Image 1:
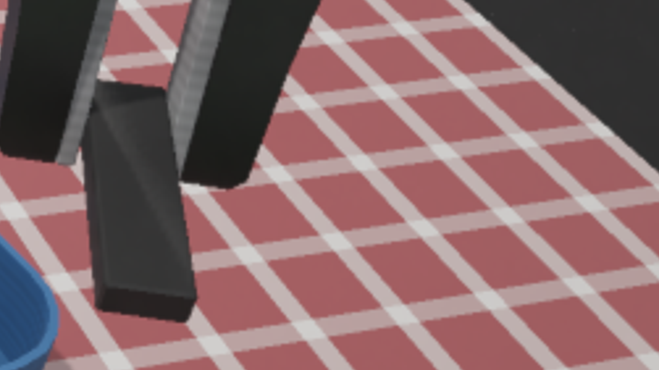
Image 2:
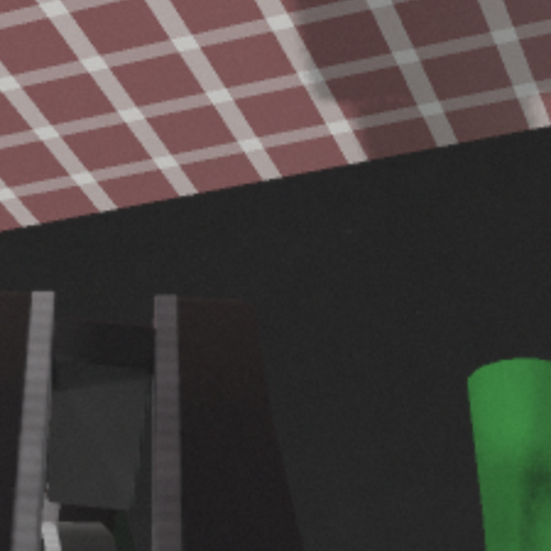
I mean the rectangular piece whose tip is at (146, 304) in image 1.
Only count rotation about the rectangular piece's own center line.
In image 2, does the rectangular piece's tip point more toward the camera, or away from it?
away
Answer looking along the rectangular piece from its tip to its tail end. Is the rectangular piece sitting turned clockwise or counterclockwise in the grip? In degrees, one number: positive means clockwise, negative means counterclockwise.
-3
